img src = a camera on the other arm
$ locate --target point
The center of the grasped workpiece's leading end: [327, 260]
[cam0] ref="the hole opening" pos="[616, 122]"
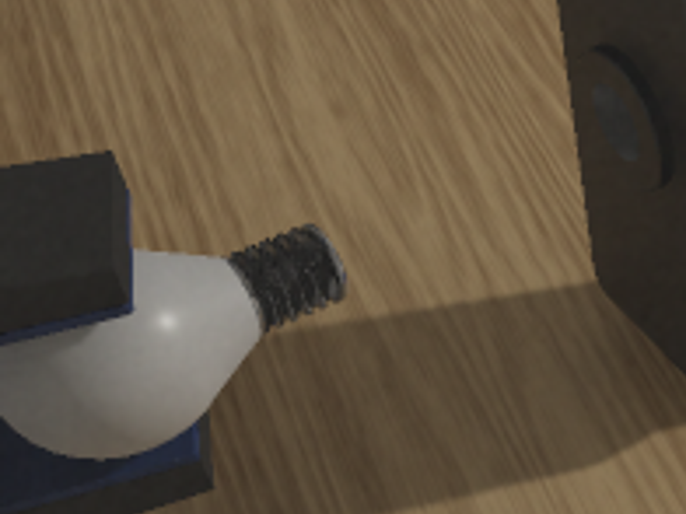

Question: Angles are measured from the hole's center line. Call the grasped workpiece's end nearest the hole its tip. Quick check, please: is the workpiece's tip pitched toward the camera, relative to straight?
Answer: No
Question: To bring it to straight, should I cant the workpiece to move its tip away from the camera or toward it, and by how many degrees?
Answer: Tip toward the camera, 5°
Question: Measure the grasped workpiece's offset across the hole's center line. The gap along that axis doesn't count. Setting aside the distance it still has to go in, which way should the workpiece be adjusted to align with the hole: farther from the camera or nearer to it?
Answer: Nearer
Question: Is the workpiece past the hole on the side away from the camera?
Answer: Yes
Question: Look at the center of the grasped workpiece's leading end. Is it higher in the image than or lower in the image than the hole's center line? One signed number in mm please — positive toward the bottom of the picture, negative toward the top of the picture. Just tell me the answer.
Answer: 2.1
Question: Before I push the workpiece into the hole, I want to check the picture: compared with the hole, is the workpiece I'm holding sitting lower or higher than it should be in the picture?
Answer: lower
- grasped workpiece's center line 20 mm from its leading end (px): [172, 326]
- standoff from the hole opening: 43.4 mm
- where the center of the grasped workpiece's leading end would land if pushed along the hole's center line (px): [613, 138]
